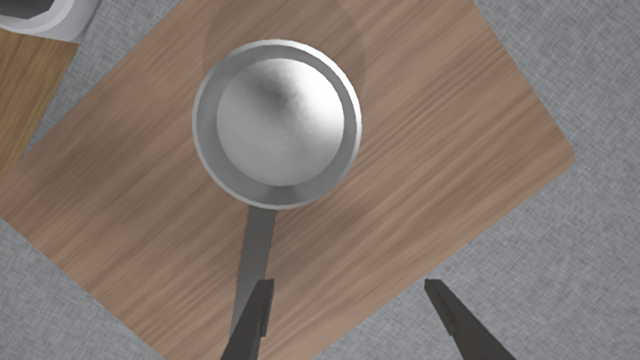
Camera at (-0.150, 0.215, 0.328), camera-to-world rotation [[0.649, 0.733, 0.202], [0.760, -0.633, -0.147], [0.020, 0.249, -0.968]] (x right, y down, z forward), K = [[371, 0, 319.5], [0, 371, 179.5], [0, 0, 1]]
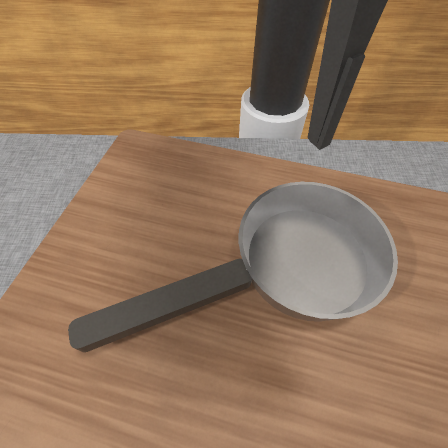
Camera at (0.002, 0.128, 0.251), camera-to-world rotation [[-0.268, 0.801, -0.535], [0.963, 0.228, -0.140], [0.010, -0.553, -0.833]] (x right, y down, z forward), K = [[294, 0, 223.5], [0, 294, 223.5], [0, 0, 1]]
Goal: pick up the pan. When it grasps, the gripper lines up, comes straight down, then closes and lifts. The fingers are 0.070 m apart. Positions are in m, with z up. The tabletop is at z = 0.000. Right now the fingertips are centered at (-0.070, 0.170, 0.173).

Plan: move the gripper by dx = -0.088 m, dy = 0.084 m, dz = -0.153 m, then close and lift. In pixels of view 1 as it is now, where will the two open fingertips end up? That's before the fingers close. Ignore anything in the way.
(297, 42) and (386, 43)

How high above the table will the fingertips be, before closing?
0.019 m

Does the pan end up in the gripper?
No

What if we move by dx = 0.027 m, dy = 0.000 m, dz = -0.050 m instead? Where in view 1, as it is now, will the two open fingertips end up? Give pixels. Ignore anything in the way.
(312, 271) and (426, 271)

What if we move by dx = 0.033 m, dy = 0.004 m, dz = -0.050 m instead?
(323, 273) and (437, 272)

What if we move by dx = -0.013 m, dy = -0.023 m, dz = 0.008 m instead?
(215, 303) and (371, 303)

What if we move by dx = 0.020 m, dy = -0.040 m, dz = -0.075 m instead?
(261, 281) and (362, 281)

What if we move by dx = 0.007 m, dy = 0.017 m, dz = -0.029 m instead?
(311, 246) and (440, 246)

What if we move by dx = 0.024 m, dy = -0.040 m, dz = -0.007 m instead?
(249, 354) and (385, 353)

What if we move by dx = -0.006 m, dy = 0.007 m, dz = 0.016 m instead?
(272, 284) and (439, 283)

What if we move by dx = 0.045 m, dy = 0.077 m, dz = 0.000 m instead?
(465, 249) and (614, 249)
